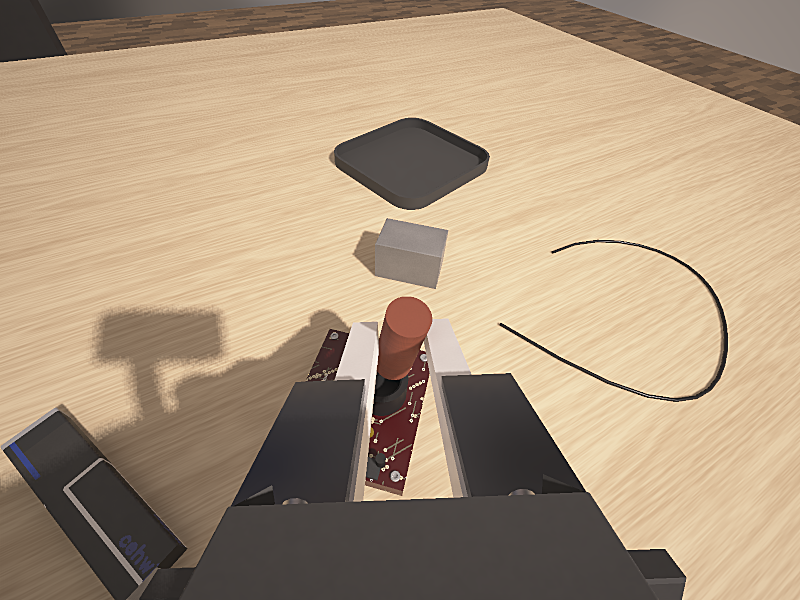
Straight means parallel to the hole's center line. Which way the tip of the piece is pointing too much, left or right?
It points too much to the left.

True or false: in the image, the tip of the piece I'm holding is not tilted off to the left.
False

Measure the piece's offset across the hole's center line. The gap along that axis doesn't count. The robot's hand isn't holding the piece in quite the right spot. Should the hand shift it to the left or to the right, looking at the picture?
It should shift it to the left.

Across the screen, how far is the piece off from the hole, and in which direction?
5.6 mm to the right

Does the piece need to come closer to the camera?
Yes.

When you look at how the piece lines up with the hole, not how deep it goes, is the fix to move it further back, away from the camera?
No

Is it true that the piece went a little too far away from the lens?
Yes

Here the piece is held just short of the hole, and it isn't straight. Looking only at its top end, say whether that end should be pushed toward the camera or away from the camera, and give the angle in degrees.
Away from the camera, 8°

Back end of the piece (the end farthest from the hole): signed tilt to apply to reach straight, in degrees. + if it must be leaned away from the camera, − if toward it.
8°

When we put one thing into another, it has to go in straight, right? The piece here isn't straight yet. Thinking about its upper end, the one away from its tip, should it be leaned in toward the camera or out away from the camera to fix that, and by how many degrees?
Out away from the camera, 8 degrees.
